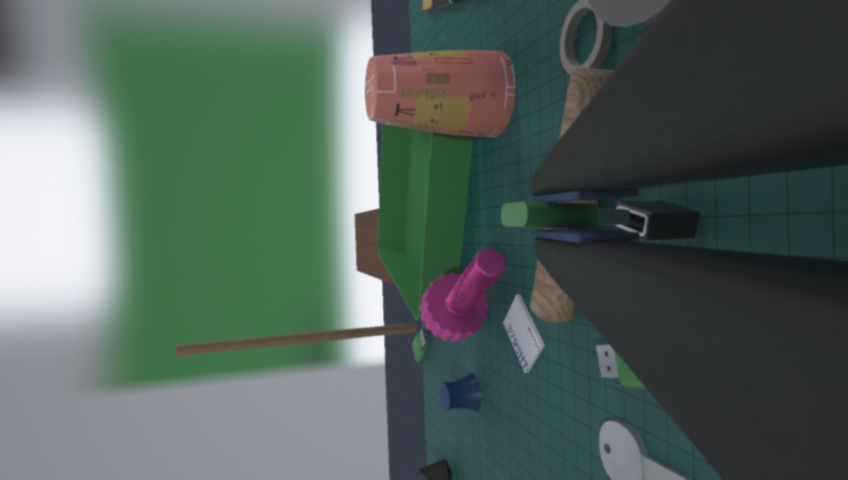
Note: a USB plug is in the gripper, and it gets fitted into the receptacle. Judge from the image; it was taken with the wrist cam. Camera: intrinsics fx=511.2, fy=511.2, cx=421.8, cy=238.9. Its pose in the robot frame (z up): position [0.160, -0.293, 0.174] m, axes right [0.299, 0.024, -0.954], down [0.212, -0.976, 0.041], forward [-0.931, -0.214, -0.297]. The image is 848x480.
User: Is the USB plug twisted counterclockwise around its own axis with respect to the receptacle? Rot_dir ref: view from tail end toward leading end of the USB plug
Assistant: yes

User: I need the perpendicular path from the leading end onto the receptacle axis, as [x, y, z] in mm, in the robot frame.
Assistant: [-2.6, -1.6, 0.0]

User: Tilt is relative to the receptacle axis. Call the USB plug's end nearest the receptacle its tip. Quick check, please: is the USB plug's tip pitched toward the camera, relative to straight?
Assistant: Yes

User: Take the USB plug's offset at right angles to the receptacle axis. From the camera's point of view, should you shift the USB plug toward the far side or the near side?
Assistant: The far side

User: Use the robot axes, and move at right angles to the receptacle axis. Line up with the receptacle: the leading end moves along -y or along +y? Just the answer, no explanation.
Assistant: -y

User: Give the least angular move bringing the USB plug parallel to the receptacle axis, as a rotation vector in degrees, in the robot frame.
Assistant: [2, 4, 0]

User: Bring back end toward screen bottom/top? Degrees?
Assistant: Toward screen bottom, 3°

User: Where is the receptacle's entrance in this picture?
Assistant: (630, 220)

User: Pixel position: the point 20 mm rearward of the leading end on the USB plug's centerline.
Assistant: (556, 215)

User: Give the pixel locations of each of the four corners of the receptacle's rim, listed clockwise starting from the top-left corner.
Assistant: (618, 207), (645, 217), (643, 233), (616, 223)

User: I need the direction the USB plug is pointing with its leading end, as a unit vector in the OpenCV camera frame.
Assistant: [0.97, 0.01, 0.24]

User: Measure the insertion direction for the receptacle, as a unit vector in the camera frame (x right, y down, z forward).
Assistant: [0.95, -0.04, 0.30]

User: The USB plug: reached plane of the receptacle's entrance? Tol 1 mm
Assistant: no

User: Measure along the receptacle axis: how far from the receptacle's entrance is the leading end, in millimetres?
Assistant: 7.0 mm

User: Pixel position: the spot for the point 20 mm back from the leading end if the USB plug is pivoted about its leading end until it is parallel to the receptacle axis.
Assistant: (558, 219)

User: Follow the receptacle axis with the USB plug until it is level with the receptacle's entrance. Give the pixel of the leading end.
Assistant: (636, 216)
